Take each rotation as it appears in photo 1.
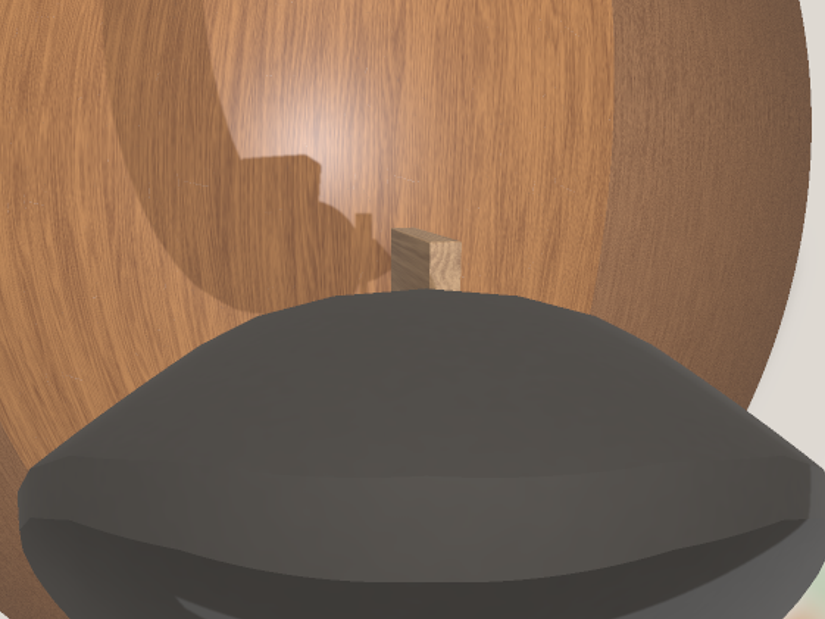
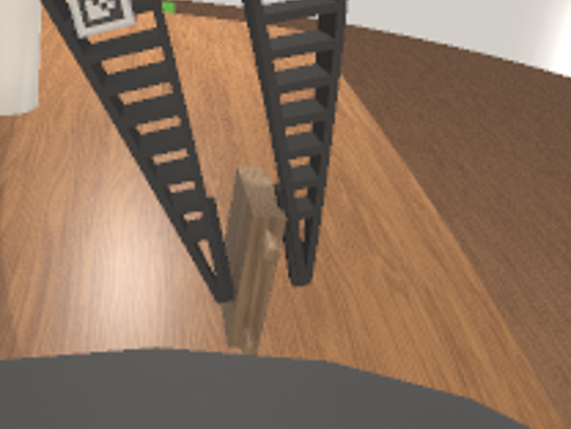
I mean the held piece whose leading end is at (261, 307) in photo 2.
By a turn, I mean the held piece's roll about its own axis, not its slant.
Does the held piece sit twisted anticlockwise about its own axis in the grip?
yes

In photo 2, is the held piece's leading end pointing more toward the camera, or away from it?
toward
